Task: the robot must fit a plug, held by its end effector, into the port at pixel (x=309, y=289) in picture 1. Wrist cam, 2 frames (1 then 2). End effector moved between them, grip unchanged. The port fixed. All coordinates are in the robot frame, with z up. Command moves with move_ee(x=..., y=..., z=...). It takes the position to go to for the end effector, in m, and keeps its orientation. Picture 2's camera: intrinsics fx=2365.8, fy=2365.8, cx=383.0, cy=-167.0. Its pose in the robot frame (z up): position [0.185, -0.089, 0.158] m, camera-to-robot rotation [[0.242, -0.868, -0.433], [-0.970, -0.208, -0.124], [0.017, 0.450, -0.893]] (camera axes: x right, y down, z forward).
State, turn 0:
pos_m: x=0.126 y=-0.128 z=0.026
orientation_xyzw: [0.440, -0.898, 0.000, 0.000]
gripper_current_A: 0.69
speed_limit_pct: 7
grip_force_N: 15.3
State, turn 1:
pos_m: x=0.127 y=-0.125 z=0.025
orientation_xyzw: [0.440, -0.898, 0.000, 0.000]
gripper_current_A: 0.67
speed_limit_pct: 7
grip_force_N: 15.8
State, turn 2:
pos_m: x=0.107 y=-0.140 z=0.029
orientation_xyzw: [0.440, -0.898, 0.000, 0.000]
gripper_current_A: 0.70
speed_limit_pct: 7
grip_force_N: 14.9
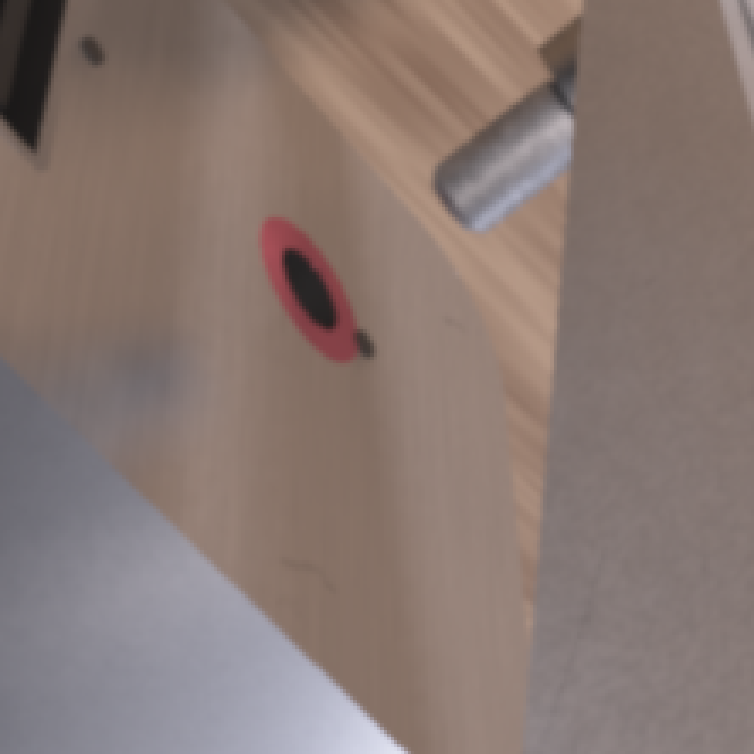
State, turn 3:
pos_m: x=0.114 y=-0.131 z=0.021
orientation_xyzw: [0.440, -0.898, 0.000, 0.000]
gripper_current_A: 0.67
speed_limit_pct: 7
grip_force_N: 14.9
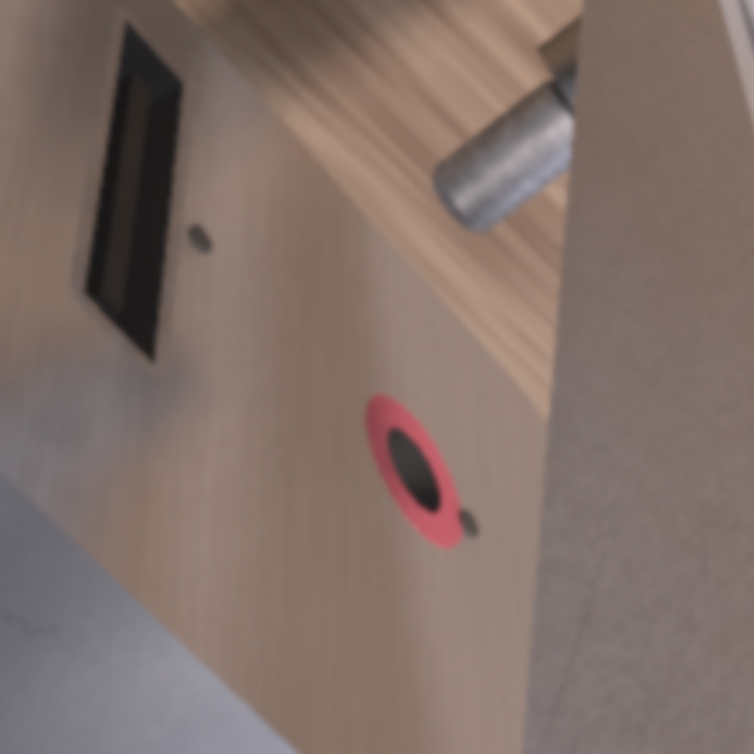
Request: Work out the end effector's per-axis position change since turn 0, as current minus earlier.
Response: x=-0.012 y=-0.003 z=-0.005

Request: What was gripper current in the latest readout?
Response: 0.67 A
